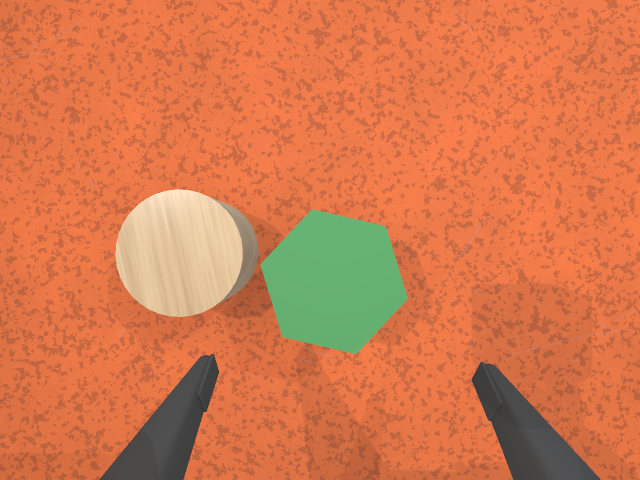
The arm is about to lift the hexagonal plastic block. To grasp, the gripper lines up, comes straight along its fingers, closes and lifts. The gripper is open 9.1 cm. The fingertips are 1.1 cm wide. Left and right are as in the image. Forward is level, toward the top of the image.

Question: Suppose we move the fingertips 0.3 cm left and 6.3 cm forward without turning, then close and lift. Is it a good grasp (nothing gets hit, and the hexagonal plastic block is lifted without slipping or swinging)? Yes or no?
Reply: No

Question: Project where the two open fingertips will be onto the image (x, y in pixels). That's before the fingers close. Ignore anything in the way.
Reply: (210, 184) and (468, 191)
